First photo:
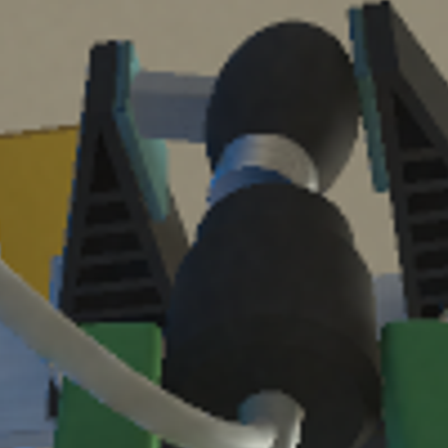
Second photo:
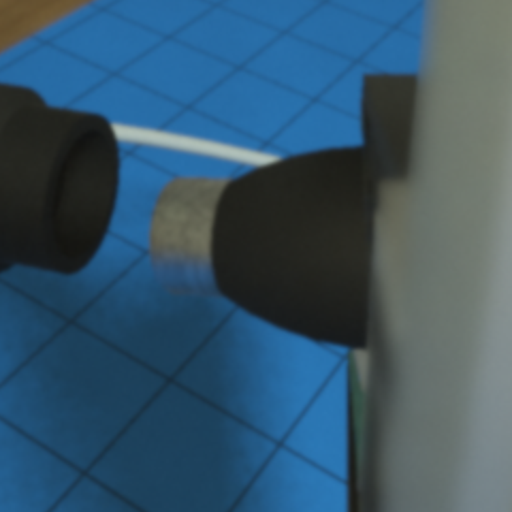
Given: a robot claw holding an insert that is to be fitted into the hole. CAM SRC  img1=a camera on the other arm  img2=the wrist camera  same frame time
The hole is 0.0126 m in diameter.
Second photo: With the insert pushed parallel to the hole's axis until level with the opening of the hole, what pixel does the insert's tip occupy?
[82, 217]
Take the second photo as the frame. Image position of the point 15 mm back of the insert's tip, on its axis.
[325, 244]
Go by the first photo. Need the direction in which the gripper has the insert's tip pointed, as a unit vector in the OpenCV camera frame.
[-0.18, 0.46, -0.87]
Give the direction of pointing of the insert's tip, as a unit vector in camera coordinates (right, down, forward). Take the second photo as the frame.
[-0.95, -0.03, 0.32]
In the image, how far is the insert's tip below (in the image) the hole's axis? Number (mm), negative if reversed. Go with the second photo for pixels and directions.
2.2
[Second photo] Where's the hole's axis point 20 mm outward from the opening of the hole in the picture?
[281, 229]
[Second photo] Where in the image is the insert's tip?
[173, 234]
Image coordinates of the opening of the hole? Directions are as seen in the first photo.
[274, 250]
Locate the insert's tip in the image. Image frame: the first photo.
[257, 207]
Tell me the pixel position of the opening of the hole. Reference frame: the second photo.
[84, 194]
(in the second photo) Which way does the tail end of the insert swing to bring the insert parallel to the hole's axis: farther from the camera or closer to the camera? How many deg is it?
Farther, 5 degrees
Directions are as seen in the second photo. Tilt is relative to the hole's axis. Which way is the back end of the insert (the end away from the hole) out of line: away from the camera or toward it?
Toward it
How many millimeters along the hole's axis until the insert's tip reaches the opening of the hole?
9.6 mm
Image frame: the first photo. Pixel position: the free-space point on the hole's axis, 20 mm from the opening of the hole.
[276, 147]
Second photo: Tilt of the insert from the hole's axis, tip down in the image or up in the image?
Down
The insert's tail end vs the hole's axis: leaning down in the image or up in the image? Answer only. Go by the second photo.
Up
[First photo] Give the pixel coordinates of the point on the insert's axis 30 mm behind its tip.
[295, 72]
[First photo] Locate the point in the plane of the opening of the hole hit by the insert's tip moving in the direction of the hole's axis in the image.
[255, 261]
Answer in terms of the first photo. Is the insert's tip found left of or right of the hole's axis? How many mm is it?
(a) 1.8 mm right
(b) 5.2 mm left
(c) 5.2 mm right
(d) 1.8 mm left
d
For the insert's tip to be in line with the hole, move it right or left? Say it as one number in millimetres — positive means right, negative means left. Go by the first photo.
1.8
